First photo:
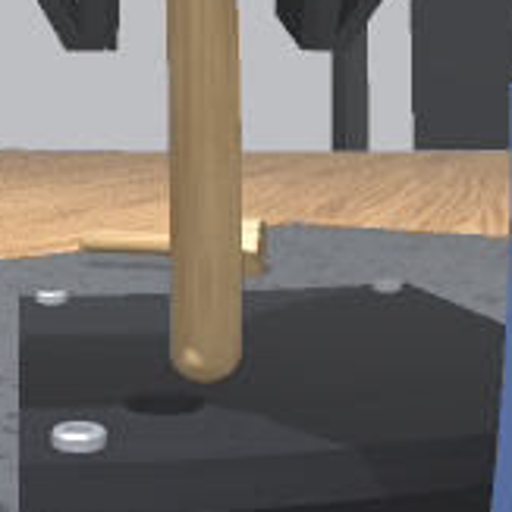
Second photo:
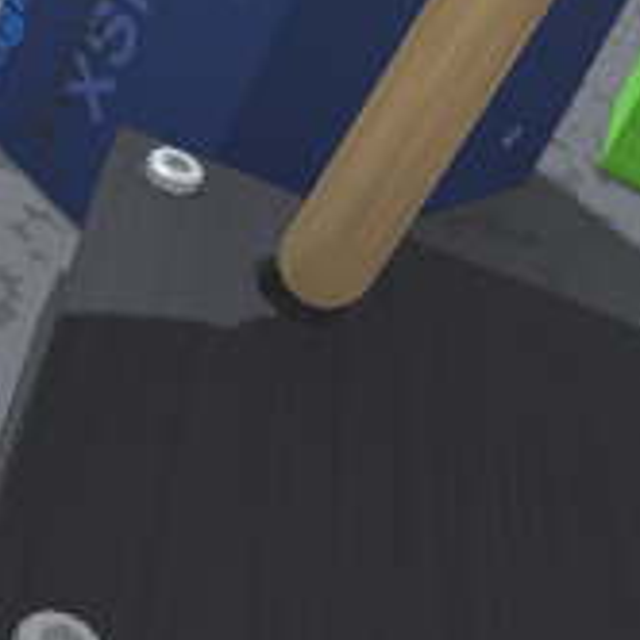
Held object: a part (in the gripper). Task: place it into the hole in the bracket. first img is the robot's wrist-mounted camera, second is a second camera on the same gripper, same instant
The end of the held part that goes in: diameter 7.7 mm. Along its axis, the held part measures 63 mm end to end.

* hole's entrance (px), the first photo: [163, 402]
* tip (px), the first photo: [205, 381]
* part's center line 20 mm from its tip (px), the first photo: [205, 193]
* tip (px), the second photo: [306, 294]
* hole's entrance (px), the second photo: [303, 290]
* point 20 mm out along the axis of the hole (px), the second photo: [406, 93]
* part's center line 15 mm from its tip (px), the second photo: [398, 148]
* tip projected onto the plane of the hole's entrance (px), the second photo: [293, 317]
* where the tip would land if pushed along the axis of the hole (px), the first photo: [204, 402]

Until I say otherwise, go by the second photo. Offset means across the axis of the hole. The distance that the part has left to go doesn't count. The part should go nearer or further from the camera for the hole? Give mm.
Further, 4.3 mm.

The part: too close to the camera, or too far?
Too close

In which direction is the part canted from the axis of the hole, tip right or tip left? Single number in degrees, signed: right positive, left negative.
-4

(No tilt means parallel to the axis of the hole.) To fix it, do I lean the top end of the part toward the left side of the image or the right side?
Left side

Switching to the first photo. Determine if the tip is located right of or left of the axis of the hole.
right

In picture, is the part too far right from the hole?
Yes

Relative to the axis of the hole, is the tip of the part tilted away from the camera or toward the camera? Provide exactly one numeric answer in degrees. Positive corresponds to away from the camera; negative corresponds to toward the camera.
-4

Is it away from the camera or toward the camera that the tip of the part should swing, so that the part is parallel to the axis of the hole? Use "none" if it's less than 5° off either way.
none
